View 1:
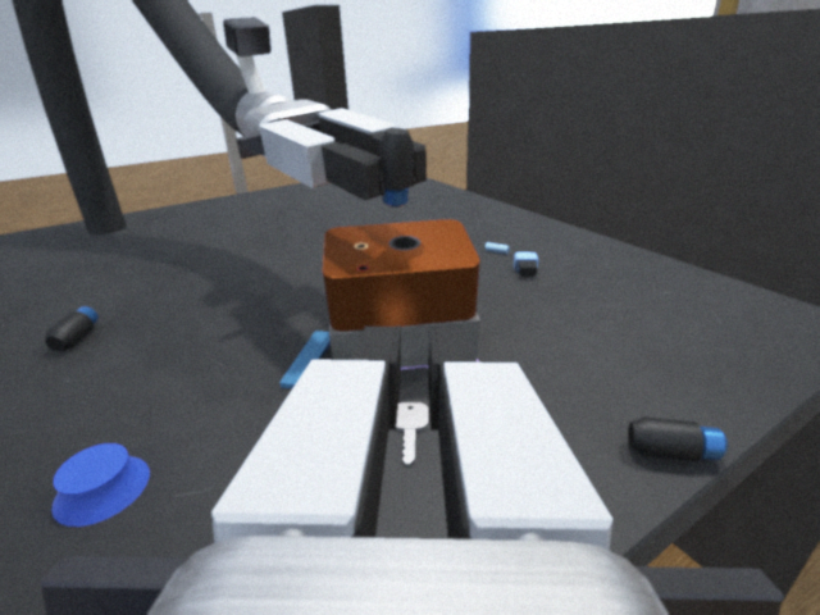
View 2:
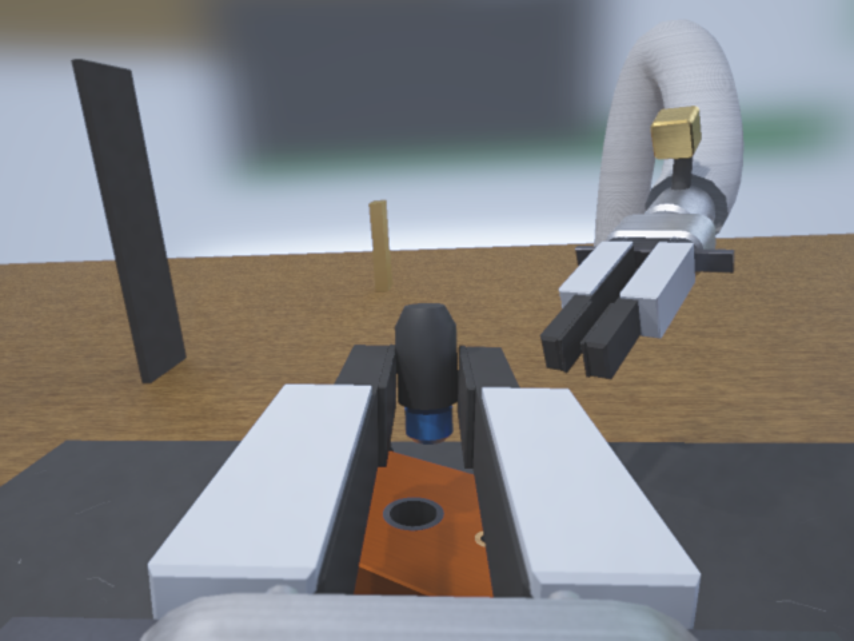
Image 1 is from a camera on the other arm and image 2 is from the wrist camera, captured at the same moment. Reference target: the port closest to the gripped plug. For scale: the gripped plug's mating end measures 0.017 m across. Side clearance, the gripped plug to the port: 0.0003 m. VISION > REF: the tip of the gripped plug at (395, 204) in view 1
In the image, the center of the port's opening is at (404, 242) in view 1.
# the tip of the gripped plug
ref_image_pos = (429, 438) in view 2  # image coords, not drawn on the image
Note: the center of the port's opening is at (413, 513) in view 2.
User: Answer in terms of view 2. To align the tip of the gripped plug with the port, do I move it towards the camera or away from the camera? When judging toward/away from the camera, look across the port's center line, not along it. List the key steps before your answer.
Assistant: View 2: tip at (429, 438), port at (413, 513)
View 1: tip at (395, 204), port at (404, 242)
Let g be the gap along the axis, d the offset away from view 2's camera, and s the offset to the right in view 2
s ≈ 5.8 mm
In view 2 it looks 24.9 mm out along the axis: 0.86 g + 0.51 d - 0.01 s = 24.9
In view 1 it looks 25.7 mm out along the axis: 0.89 g - 0.36 d - 0.28 s = 25.7
Solving: g = 30.0 mm, d = -1.7 mm
So: Away
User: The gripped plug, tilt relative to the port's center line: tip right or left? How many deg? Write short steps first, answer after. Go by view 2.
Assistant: Tip at (429, 438)
30 mm back along its center line: (426, 355)
If it were straight, that would be at (430, 356)
The difference has a component of 3.6 px left
At about 2.91 px/mm, that's 3.6 / 2.91 = 1.2 mm
Its tail end leans asin(1.2 / 30) = 2° that way, so its tip points right
So: 2° right
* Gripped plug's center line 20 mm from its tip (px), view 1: (395, 174)
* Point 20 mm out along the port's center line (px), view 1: (403, 216)
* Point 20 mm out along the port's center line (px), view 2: (413, 462)
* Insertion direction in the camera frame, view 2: [0.00, 0.98, 0.20]
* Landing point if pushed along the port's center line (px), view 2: (429, 515)
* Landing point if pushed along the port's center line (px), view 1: (396, 244)
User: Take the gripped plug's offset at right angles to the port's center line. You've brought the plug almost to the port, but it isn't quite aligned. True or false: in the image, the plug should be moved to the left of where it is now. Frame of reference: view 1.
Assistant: False
